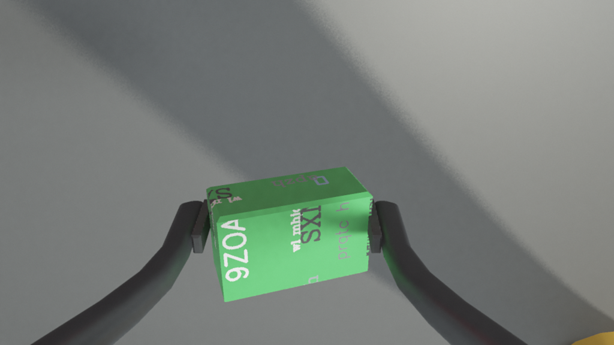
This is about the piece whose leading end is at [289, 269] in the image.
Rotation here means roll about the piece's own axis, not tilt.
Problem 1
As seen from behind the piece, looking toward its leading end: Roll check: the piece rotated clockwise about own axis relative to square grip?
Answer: No

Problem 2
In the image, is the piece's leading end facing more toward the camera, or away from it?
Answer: Away
